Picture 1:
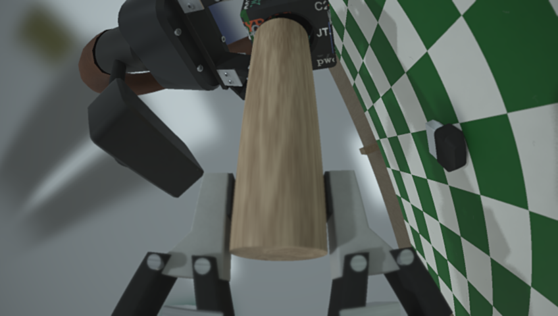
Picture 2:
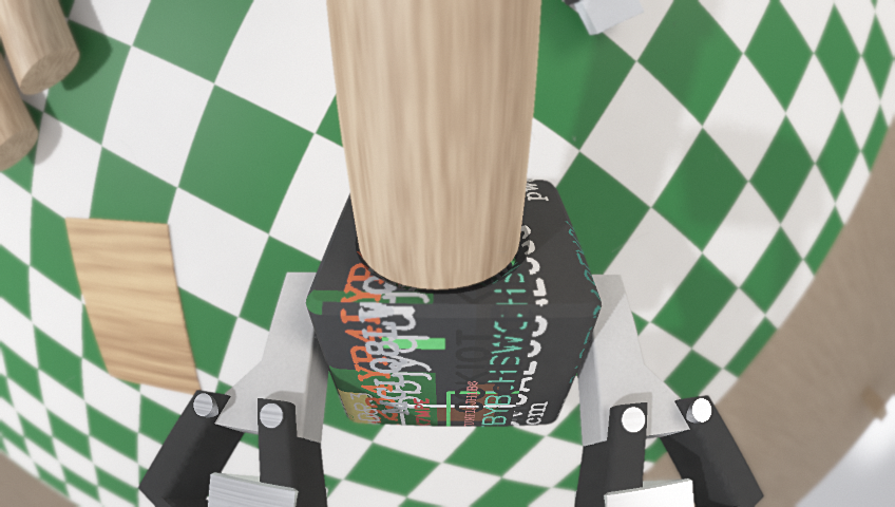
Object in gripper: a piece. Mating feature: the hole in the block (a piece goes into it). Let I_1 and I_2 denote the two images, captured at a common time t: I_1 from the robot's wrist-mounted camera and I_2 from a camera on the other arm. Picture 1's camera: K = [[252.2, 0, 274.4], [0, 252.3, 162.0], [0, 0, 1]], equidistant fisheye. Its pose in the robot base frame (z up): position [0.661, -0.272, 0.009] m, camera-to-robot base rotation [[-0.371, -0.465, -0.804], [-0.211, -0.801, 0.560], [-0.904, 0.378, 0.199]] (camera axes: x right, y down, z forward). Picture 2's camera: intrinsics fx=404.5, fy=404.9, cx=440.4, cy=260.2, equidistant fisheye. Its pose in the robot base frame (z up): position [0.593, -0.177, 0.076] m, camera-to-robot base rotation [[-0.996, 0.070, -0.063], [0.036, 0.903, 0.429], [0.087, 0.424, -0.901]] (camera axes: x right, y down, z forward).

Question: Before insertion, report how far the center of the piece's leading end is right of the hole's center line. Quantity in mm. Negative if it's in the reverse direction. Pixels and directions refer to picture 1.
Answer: -4
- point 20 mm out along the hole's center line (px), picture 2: (440, 137)

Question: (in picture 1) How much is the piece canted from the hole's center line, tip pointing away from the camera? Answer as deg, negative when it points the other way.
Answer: 0
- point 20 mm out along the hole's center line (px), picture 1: (288, 59)
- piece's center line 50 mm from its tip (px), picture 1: (280, 108)
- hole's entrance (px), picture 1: (287, 38)
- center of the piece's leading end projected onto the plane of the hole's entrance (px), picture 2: (439, 244)
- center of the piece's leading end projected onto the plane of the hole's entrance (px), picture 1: (281, 38)

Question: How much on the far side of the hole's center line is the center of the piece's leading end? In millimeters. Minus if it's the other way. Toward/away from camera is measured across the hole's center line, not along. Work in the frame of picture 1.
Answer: 0

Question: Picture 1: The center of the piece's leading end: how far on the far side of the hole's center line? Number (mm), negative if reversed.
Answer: 0

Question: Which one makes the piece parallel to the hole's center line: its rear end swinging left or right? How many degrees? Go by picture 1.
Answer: right, 1°

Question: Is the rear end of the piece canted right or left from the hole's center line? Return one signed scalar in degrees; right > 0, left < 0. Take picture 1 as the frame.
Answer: -1
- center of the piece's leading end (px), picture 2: (438, 233)
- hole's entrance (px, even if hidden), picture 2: (442, 233)
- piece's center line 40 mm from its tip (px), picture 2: (433, 4)
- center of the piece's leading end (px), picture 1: (281, 41)

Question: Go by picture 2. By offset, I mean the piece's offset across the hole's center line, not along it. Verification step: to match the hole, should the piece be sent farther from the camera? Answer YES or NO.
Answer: YES
